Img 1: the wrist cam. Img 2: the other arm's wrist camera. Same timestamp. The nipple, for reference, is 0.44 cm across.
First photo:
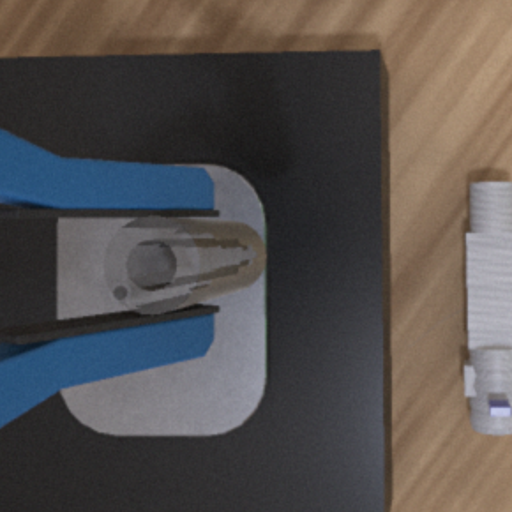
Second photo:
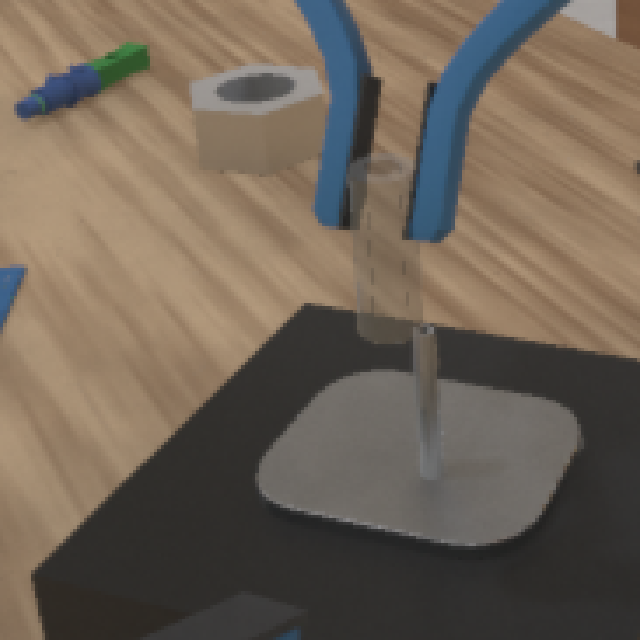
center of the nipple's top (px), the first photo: [120, 292]
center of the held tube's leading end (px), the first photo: [231, 256]
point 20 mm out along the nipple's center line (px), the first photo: [49, 309]
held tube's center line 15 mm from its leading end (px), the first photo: [192, 260]
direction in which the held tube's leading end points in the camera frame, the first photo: [0.05, 0.03, 1.00]
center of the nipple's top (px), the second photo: [423, 330]
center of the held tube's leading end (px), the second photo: [391, 328]
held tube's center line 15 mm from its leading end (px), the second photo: [386, 237]
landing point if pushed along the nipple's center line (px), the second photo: [398, 413]
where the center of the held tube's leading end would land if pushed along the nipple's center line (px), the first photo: [260, 251]

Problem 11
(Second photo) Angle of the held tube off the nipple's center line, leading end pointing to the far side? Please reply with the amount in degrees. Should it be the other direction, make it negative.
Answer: +0.6

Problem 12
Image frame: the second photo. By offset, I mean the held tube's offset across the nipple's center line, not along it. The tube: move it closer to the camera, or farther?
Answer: Farther

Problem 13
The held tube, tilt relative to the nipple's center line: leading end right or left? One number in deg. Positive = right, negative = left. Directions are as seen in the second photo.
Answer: -1.0

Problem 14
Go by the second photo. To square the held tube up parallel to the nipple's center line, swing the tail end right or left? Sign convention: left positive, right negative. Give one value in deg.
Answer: +1.0

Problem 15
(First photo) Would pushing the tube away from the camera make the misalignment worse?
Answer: No

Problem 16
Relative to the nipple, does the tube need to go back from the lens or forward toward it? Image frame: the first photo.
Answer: Back from the lens, 22.4 mm.
